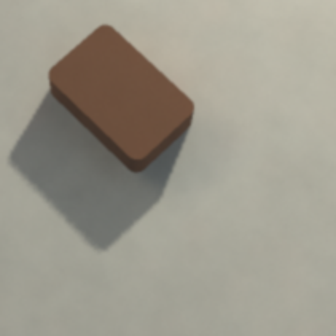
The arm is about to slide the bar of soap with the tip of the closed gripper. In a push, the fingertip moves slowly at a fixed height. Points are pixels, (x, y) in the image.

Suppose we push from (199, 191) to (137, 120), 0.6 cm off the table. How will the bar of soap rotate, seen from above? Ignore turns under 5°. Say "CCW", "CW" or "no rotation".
no rotation
